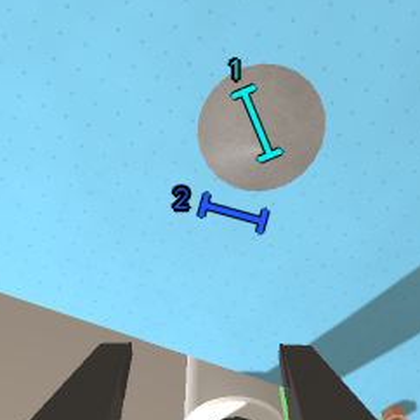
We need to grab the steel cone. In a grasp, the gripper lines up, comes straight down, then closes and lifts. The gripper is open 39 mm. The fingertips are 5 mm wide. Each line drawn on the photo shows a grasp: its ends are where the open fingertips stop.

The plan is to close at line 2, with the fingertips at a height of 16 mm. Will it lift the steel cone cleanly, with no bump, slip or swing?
No
